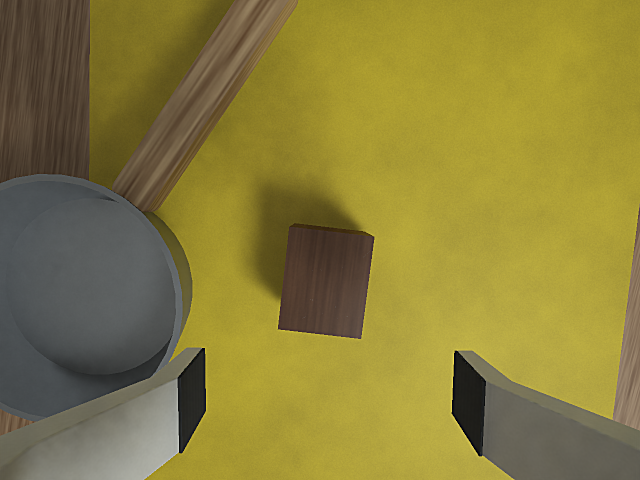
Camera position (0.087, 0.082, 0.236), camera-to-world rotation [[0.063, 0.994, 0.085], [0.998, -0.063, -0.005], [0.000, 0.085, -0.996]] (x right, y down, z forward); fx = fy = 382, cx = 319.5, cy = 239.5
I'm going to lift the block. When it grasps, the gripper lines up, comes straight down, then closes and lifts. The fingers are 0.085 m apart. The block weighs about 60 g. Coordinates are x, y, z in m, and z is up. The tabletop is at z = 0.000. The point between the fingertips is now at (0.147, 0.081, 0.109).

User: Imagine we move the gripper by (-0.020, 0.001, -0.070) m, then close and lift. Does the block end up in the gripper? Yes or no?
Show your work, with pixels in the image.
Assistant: Open fingertips: (243, 282) and (406, 283)
Their height above the table: 0.039 m
Way in: clear.
The fingers overlap it by 0.004 m from their tips.
Width at the pads: 0.045 m
Once gripped, the pads press on it about 5° from head-on.
Weight: about 60 g
Center of mass: (325, 276), 0.001 m horizontally from the middle of where it's gripped
The pads can hold that.
Answer: Yes

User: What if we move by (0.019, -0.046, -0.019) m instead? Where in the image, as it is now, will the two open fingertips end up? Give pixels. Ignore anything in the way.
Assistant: (108, 411) and (322, 413)

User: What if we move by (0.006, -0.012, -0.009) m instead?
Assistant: (182, 386) and (412, 388)

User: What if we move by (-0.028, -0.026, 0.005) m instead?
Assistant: (113, 307) and (375, 310)

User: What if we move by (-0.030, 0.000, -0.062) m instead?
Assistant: (237, 265) and (407, 267)
